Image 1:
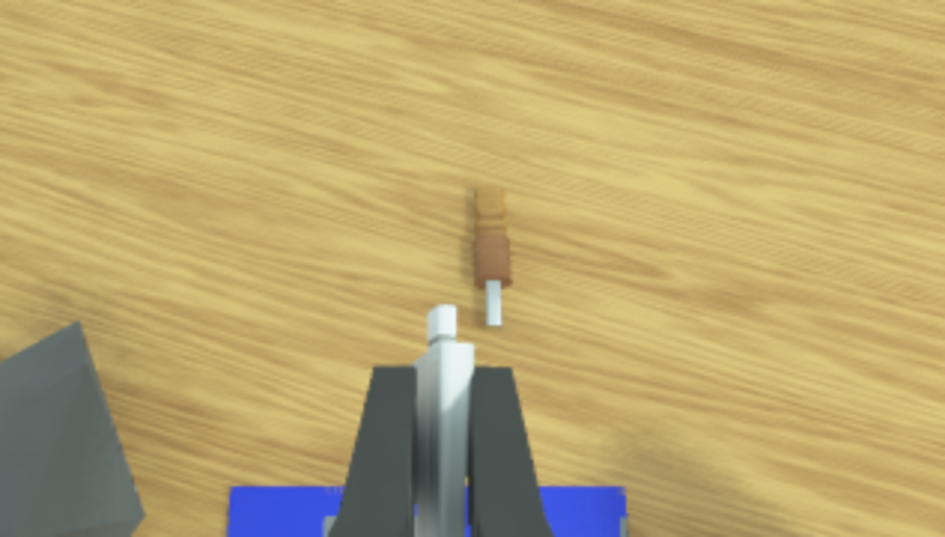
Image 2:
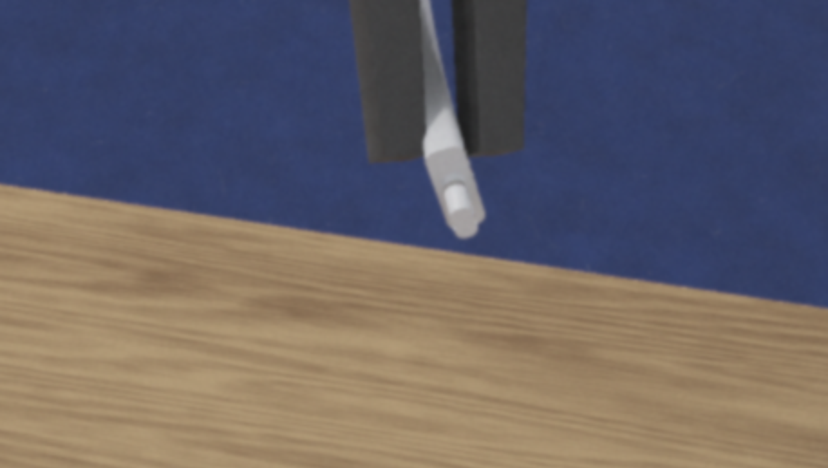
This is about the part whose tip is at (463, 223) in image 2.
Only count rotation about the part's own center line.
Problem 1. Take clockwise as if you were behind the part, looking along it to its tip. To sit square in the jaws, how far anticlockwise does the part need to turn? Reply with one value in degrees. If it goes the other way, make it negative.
19
